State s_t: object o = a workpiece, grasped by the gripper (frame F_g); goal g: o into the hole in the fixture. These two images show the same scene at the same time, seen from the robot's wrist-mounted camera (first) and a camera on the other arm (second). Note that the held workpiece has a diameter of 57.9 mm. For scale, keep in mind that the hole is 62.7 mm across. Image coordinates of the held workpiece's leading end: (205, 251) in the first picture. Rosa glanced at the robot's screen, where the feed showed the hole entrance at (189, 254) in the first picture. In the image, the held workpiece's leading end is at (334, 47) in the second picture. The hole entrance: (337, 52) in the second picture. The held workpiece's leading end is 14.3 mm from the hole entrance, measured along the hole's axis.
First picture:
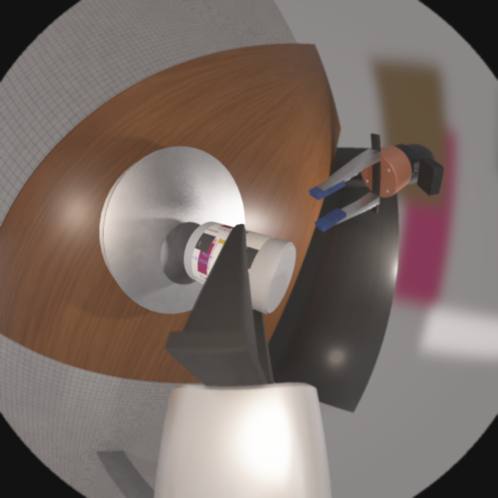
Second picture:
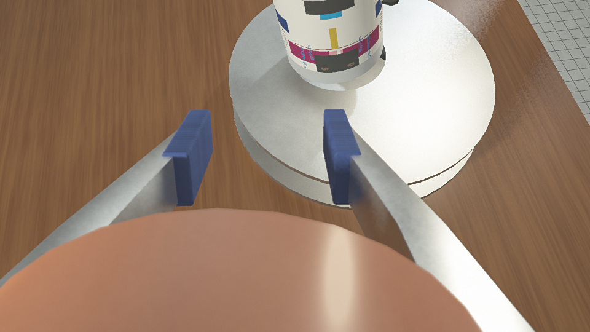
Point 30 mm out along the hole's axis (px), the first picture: (208, 260)
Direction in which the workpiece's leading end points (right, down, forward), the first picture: [-0.85, -0.27, 0.45]
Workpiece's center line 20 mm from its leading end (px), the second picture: (331, 23)
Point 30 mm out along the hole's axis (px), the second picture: (341, 16)
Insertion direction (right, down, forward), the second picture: [-0.01, 0.51, 0.86]
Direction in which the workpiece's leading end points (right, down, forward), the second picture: [0.17, 0.49, 0.86]
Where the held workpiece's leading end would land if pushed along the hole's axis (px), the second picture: (332, 64)
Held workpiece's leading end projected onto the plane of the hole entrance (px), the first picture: (196, 248)
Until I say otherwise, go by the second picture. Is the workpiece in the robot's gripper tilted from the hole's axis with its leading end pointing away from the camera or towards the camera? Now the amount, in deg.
2 deg away
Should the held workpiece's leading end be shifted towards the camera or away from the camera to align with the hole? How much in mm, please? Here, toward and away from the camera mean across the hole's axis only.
10.3 mm away
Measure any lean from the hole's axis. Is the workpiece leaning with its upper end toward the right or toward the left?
Its upper end is leaning toward the left.
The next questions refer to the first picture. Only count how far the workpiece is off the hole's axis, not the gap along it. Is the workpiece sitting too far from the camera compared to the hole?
Yes
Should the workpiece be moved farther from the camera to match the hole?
No
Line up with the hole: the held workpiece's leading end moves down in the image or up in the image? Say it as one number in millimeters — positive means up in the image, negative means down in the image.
-7.4
